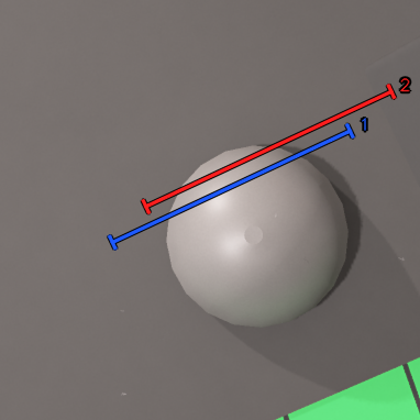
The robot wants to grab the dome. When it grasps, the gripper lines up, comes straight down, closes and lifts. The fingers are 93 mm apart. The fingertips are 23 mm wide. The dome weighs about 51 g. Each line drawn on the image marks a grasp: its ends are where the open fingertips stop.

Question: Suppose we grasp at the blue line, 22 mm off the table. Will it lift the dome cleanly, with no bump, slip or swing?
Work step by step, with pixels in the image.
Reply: Open fingertips: (112, 242) and (350, 130)
Way in: clear.
The fingers overlap it by 11 mm from their tips.
They meet a corner or a slope.
That's too steep for friction to hold.
Answer: No
